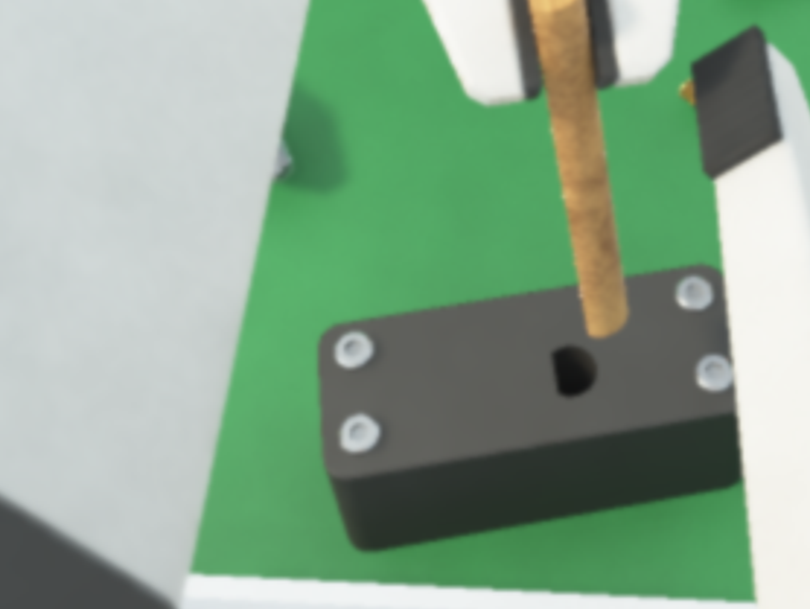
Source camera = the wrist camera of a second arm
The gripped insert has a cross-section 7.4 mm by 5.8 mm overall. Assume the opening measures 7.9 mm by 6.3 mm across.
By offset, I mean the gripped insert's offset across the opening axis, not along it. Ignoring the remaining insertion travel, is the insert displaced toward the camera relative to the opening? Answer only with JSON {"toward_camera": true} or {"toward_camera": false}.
{"toward_camera": true}

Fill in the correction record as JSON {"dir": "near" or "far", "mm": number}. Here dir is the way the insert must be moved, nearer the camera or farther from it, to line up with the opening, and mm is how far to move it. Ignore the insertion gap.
{"dir": "far", "mm": 1}

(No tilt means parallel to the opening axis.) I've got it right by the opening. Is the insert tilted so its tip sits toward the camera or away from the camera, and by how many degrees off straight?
Tip toward the camera, 3°

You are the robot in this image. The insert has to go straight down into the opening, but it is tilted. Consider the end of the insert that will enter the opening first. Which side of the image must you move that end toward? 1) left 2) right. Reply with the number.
1

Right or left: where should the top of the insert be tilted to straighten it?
right

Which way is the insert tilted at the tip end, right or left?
Right

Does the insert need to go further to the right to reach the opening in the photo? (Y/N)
N

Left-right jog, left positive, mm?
5 mm
